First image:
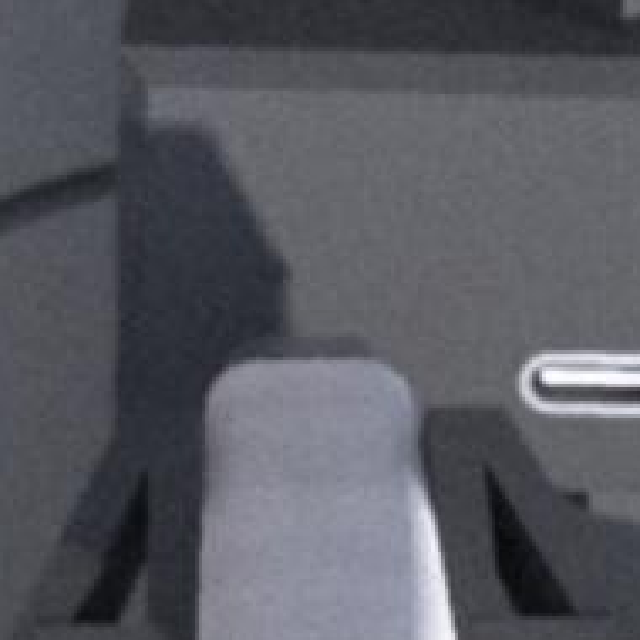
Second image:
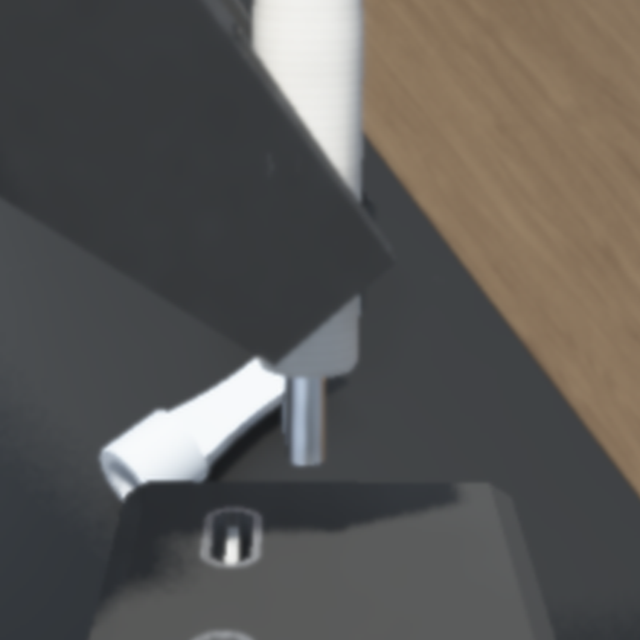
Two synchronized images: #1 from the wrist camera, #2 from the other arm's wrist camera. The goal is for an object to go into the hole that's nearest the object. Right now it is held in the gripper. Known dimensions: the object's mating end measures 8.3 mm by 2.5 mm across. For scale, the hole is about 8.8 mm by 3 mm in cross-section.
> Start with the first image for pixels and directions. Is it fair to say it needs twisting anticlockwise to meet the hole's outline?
No
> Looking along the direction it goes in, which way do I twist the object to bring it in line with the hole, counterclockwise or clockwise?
Twist it 3.1° clockwise.
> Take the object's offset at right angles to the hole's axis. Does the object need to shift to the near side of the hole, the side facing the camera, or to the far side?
far
